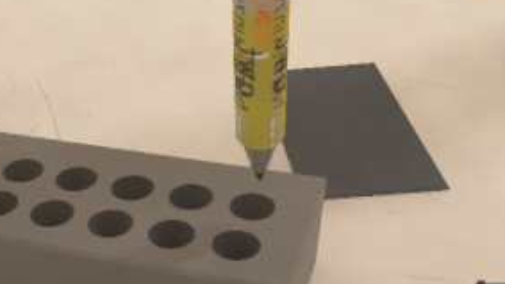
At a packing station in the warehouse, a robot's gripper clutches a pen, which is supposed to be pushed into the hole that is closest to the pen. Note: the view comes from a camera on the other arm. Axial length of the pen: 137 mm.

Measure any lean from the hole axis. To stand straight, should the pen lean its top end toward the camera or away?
away
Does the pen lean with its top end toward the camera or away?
toward
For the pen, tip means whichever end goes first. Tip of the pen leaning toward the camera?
No
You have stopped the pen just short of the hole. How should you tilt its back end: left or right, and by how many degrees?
Right, 2°
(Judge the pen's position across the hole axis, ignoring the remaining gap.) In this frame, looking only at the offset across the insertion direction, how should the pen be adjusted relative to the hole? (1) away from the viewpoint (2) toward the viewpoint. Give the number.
1
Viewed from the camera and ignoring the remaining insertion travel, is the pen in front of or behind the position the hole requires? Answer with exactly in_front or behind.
in_front
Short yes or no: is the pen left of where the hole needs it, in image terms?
No
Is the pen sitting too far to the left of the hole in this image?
No
